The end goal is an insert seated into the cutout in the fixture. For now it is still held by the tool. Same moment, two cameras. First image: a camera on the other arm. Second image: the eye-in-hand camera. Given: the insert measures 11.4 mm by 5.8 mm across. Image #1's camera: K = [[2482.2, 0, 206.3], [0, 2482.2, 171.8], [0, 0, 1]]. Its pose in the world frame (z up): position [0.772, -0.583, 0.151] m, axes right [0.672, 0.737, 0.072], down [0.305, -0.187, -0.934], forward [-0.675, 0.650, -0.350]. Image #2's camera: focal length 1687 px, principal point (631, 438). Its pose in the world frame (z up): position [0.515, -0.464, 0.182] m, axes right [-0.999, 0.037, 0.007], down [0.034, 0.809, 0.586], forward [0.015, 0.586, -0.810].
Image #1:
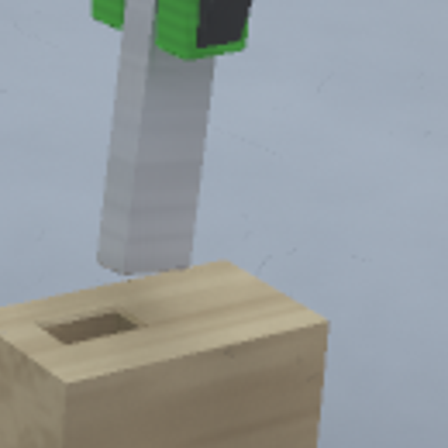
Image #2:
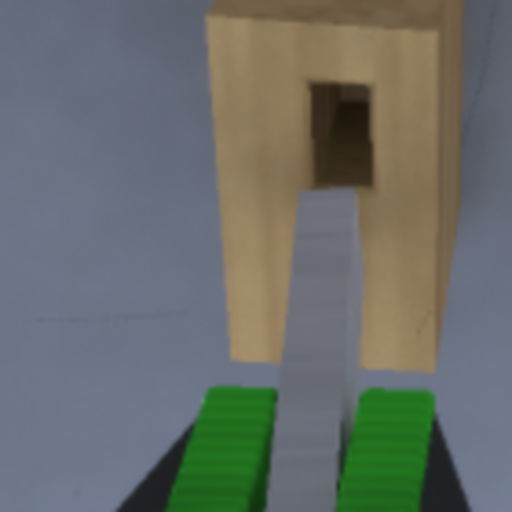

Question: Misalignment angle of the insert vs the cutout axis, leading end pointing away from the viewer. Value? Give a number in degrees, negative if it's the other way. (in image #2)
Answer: -5
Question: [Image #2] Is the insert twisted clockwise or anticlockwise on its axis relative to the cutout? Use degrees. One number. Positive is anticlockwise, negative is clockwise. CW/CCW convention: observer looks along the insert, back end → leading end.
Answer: 3
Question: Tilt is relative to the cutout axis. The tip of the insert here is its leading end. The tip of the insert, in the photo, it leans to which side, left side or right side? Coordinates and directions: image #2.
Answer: left
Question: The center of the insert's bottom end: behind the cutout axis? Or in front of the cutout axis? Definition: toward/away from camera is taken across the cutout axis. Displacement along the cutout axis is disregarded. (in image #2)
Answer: behind
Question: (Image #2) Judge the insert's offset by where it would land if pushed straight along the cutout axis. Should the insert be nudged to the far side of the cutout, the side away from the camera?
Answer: No
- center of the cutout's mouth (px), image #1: (92, 324)
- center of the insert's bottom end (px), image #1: (142, 268)
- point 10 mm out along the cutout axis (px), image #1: (96, 254)
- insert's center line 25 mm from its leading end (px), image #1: (164, 83)
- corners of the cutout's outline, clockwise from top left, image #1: (40, 324), (116, 307), (143, 325), (66, 342)
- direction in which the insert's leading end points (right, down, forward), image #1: [-0.12, 0.97, 0.21]
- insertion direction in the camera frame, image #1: [-0.07, 0.93, 0.35]
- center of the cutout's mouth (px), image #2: (341, 138)
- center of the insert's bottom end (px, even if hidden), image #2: (332, 230)
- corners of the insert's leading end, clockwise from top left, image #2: (305, 191), (350, 190), (358, 268), (315, 269)
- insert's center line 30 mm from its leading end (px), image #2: (318, 421)
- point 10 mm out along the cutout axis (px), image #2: (328, 181)
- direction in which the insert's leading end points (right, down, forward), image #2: [-0.08, -0.68, 0.73]
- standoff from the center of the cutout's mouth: 6.7 mm
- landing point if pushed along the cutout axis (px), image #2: (340, 200)
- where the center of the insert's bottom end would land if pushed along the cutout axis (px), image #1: (139, 314)
